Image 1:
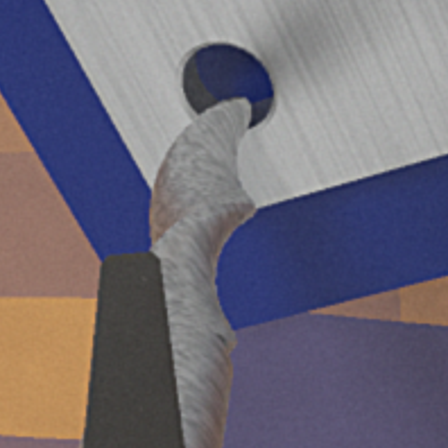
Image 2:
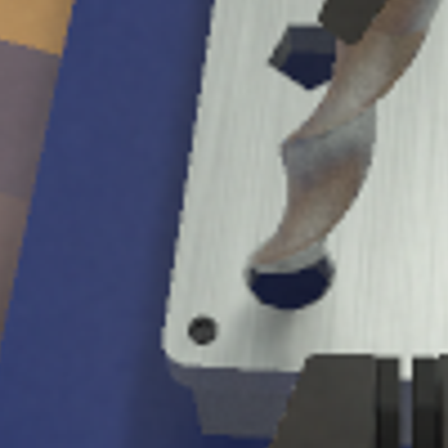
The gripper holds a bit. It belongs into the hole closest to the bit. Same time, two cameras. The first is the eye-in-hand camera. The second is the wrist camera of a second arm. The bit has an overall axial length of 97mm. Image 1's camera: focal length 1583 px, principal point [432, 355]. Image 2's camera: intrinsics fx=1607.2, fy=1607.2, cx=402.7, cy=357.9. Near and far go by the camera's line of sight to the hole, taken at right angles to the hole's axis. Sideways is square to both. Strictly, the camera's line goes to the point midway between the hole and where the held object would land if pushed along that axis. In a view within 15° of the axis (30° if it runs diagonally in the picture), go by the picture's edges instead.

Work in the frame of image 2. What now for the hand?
Tilt the bit's back end 14 degrees left and 2 degrees away from the camera, pivoting on its leading end. Move the bit 2.4 mm away from the camera. Then push it straight in.
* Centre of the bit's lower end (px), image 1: [218, 134]
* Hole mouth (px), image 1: [225, 90]
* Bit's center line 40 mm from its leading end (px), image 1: [185, 292]
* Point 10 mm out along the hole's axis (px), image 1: [201, 128]
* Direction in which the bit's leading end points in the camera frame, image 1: [-0.03, -0.51, 0.86]
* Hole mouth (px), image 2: [289, 271]
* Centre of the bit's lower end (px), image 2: [288, 255]
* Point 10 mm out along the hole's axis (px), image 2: [285, 231]
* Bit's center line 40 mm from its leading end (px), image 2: [355, 75]
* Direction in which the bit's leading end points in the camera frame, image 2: [-0.26, 0.47, 0.84]
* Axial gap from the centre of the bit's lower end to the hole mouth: 7.7 mm
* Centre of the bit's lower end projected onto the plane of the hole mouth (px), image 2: [290, 285]
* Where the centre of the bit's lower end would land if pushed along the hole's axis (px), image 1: [237, 105]

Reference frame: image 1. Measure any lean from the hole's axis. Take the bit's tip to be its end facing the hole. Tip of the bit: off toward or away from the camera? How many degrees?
Away, 12°

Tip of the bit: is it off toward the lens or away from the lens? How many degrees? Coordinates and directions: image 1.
Away from the lens, 12°

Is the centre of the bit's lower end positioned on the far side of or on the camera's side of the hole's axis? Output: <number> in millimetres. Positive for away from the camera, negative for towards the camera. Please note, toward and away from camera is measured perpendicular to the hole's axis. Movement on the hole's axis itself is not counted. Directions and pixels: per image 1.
0.9

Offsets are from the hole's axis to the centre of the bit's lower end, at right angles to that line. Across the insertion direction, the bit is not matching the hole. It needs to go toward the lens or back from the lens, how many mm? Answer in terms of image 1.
Toward the lens, 0.9 mm.
